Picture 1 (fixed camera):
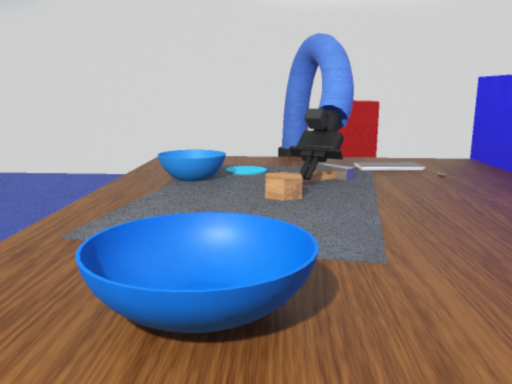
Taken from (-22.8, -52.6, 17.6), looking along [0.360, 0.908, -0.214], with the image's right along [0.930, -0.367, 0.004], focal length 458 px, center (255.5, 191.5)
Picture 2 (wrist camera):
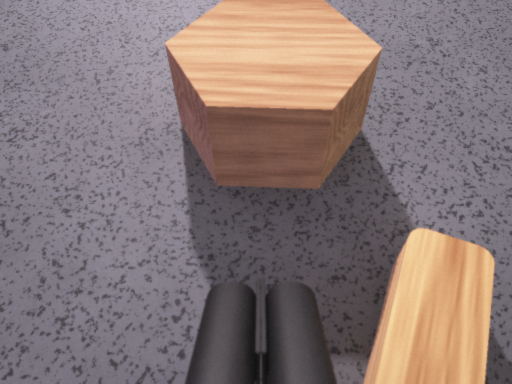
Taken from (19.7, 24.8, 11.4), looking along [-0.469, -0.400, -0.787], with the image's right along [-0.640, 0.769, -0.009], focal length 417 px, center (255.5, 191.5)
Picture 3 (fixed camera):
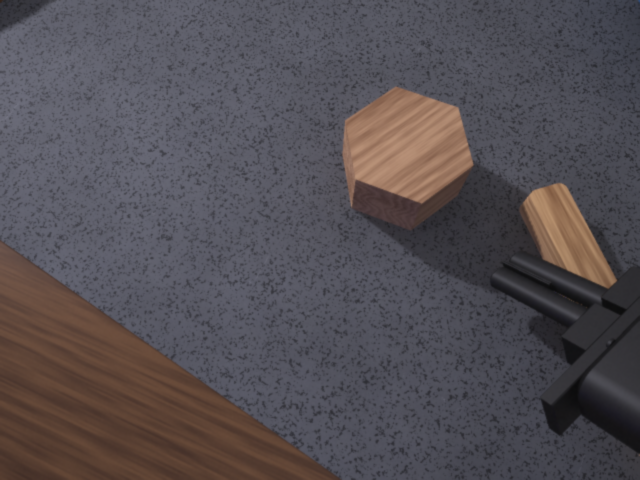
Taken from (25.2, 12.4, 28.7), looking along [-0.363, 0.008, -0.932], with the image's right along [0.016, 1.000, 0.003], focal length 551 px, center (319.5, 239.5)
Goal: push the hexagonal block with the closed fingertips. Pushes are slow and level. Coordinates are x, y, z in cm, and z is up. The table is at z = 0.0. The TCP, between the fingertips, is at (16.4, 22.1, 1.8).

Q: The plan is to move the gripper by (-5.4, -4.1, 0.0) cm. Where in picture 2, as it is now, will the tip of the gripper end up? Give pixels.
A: (269, 111)

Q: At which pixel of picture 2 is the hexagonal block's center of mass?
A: (271, 89)

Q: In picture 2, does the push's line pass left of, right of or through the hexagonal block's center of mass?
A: Through it

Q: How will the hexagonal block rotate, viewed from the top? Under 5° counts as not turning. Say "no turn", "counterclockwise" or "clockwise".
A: no turn
